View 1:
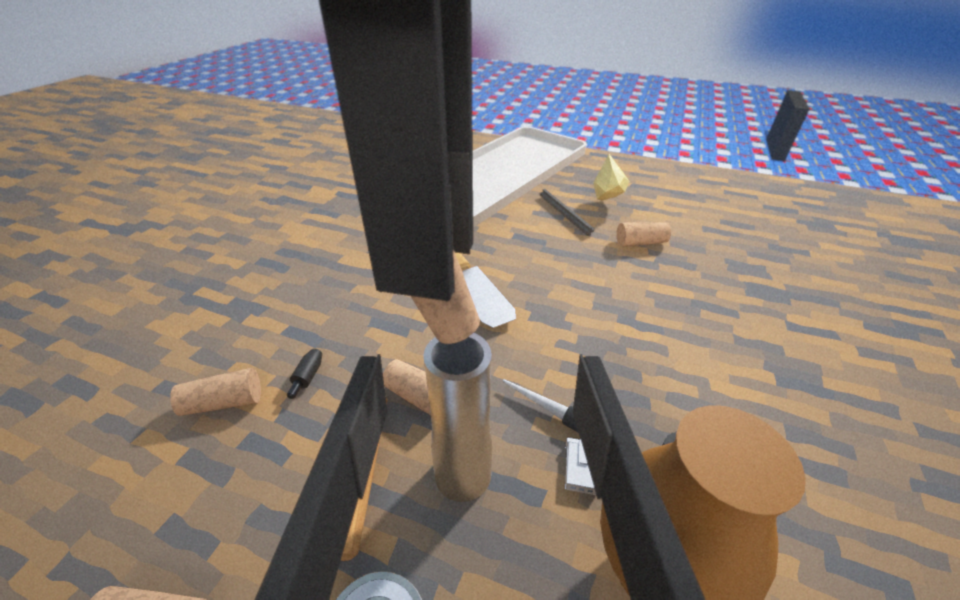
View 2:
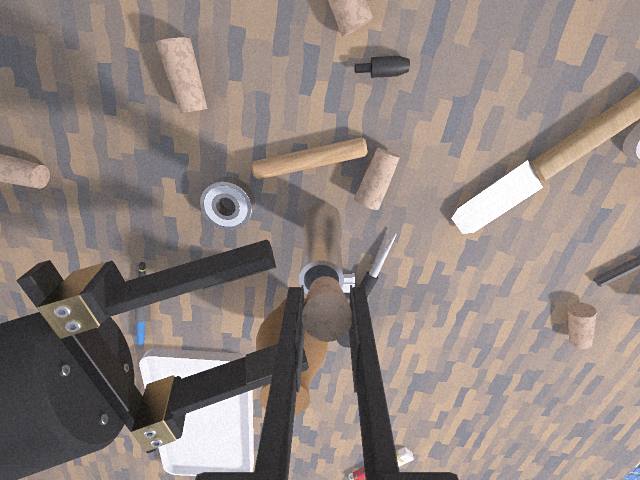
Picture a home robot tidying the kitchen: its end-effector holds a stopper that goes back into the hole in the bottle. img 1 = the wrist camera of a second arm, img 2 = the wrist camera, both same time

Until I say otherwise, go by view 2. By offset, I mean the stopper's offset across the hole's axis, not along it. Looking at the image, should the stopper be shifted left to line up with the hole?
Yes
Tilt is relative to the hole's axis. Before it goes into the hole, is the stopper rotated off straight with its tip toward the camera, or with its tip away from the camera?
It's rotated with its tip away from the camera.
